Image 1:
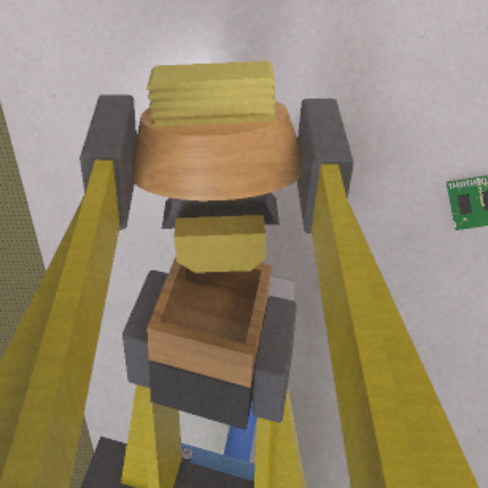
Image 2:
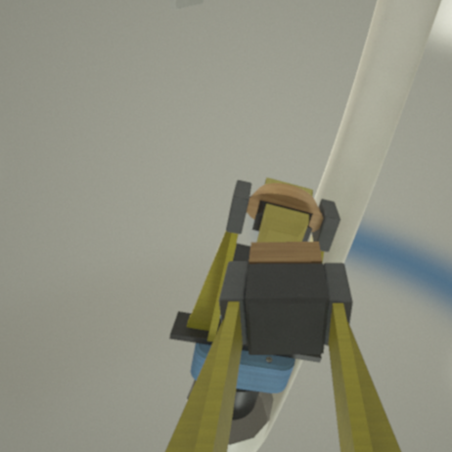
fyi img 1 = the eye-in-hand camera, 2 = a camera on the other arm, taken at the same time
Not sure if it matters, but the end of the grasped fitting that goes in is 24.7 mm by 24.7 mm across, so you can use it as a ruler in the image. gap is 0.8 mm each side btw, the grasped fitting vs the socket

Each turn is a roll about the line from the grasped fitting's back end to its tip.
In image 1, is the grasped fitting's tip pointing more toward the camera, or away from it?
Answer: away
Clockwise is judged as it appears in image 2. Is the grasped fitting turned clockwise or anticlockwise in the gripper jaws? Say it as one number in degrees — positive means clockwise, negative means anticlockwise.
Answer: 0
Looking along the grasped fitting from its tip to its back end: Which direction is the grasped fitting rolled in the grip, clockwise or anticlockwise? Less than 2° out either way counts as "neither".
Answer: neither
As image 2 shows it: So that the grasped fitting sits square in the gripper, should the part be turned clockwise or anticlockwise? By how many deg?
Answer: 0°
